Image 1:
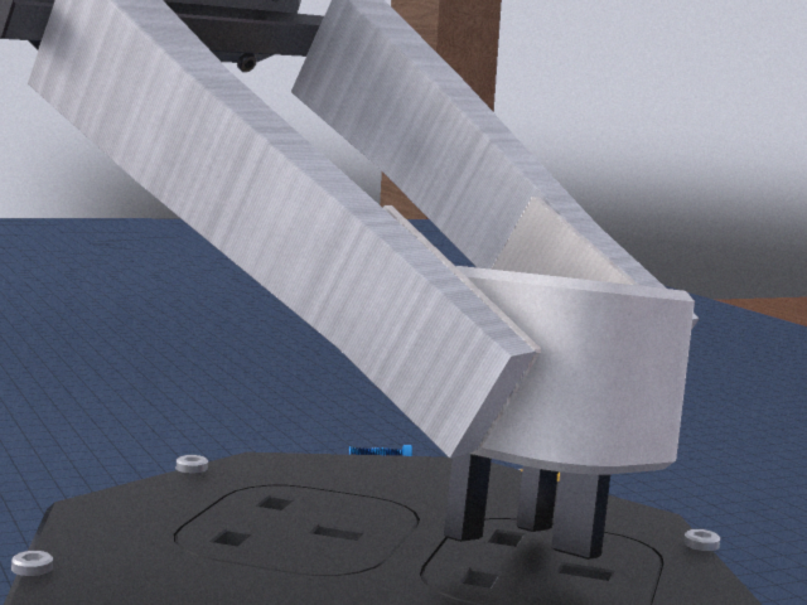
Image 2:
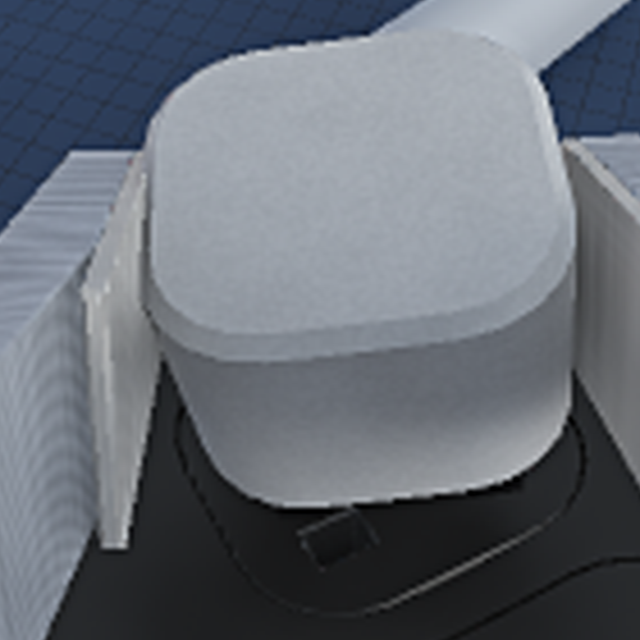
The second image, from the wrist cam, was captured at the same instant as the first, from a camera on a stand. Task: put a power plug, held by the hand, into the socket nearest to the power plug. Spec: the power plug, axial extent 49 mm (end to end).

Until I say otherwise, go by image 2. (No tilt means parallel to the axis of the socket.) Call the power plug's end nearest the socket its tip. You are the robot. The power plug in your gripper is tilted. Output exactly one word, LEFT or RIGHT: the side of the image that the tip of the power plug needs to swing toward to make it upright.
LEFT
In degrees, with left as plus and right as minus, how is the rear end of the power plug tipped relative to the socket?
+8°
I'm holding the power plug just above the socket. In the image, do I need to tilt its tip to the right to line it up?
No
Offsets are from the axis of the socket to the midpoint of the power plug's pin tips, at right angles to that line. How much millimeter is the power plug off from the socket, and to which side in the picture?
1.5 mm to the right
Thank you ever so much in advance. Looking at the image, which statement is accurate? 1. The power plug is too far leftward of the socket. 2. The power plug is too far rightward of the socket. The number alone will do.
2
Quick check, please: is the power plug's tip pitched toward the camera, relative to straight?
No
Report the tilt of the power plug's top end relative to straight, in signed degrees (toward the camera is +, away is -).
+5°
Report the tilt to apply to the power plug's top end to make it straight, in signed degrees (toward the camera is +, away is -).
-5°
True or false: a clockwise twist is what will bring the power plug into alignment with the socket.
False
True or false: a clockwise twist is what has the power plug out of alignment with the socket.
True
